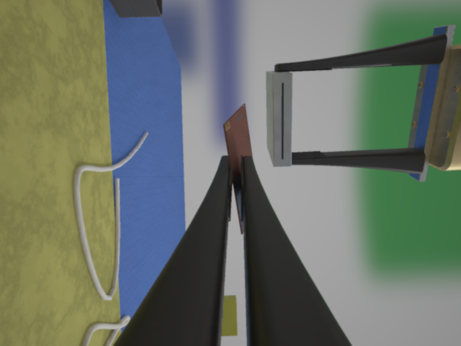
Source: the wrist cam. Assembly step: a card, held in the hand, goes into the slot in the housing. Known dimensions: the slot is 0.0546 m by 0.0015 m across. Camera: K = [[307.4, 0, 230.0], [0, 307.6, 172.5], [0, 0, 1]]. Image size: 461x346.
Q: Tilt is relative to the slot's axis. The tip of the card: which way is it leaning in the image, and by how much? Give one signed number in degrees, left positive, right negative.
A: -7°
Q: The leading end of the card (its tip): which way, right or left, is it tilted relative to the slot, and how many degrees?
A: Right, 7°
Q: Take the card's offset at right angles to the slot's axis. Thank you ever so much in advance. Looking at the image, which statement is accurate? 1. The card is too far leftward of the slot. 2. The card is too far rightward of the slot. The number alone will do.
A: 1
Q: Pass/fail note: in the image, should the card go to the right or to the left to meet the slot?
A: To the right
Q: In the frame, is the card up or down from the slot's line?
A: It's down from the line in the frame.
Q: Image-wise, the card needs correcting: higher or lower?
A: Higher
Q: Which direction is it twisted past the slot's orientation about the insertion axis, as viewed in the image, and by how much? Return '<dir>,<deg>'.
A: counterclockwise,6
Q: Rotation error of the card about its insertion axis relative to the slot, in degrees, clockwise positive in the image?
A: -6
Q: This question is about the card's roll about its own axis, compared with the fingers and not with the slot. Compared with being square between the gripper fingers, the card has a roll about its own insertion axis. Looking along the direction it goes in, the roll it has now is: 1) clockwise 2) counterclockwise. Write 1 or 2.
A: 2
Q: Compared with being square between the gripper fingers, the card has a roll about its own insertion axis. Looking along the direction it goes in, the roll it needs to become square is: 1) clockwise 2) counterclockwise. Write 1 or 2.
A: 1
